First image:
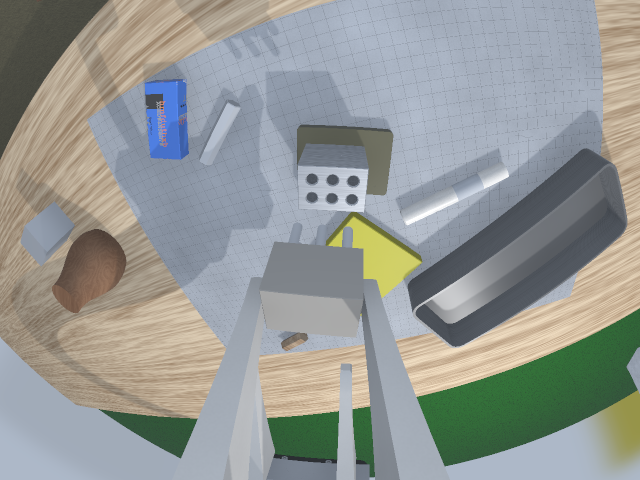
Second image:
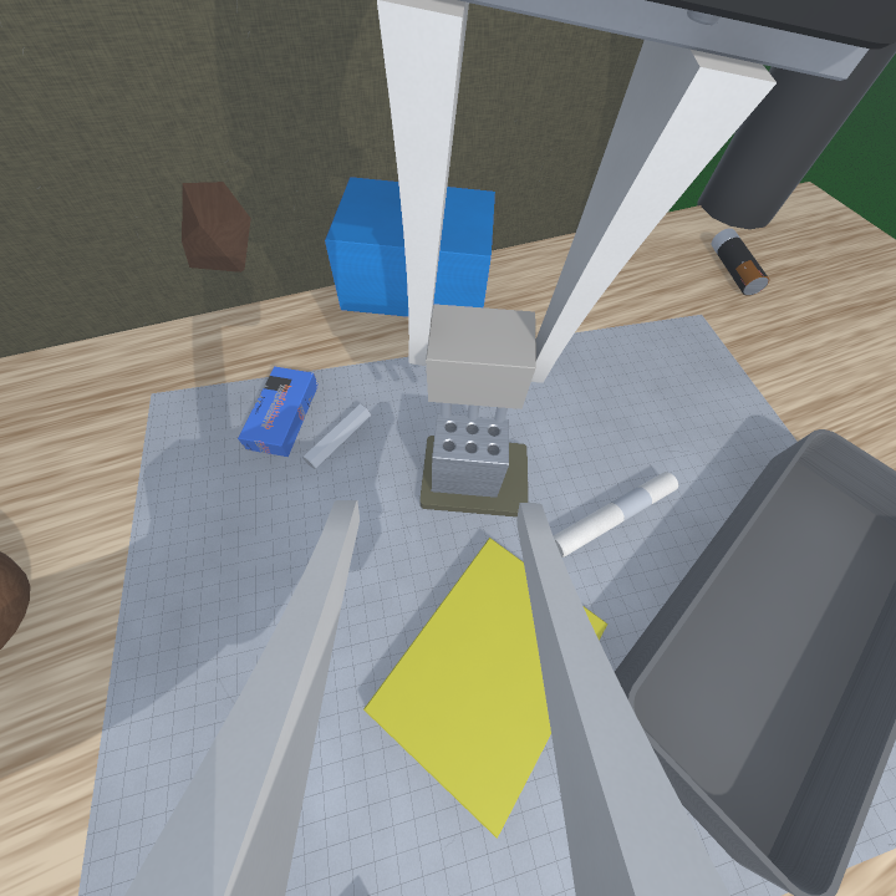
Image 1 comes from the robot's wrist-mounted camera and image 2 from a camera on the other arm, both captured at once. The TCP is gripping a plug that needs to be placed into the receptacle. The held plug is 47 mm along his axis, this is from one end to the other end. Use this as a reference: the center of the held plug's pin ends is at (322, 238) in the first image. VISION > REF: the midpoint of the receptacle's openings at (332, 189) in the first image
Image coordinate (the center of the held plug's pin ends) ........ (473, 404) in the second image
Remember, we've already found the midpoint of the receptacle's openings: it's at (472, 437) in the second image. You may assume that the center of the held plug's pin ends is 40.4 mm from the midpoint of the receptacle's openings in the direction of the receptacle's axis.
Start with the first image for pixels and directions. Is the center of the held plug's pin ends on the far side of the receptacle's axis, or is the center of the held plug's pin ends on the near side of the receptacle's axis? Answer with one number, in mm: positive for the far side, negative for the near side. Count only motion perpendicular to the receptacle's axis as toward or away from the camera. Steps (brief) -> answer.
The first image: tip at (322, 238), receptacle at (332, 189)
The second image: tip at (473, 404), receptacle at (472, 437)
Let g be the gap along the axis, d the offset away from the first image's camera, and s the offset to the right in the first image
s ≈ -2.4 mm
In the first image it looks 23.8 mm out along the axis: 0.42 g + 0.91 d + 0.01 s = 23.8
In the second image it looks 14.9 mm out along the axis: 0.53 g - 0.85 d + 0.04 s = 14.9
Solving: g = 40.4 mm, d = 7.5 mm
Final answer: 7.5
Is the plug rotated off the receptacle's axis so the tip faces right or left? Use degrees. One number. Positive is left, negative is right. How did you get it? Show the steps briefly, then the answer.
Tip at (322, 238)
30 mm back along its center line: (315, 283)
If it were straight, that would be at (317, 279)
The difference has a component of 1.6 px left
At about 2.43 px/mm, that's 1.6 / 2.43 = 0.7 mm
Its rear end leans asin(0.7 / 30) = 1° that way, so its tip points right
Final answer: -1
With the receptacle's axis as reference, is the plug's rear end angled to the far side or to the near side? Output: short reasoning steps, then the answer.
If it were straight, the plug would be seen about 34° from end-on
It's seen about 40° from end-on
Its rear end leans 40 - 34 = 6° to the far side, so its tip points to the near side
Final answer: Far side
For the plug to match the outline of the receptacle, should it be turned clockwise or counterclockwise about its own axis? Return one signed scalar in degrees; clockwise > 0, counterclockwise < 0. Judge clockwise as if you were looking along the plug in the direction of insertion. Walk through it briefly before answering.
Across its tip, its midline runs from (294, 236) to (350, 240)
Matched to the receptacle, that would run from (294, 236) to (350, 240)
So it's rolled about 0°
Final answer: 0
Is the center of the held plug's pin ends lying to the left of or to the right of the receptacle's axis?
Left
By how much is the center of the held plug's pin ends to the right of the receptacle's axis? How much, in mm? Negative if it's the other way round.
-2.4
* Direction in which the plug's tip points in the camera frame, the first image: [0.10, -0.63, 0.77]
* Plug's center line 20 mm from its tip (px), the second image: (476, 378)
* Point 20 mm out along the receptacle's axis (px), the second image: (475, 417)
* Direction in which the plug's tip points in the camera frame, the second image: [-0.01, 0.42, 0.91]
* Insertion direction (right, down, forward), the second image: [-0.05, 0.50, 0.86]
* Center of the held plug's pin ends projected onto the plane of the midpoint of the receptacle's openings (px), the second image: (466, 448)
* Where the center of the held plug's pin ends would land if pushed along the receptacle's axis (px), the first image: (326, 200)
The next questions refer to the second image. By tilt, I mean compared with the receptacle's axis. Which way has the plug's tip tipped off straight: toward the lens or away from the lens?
Away from the lens, by 5°.
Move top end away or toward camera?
away
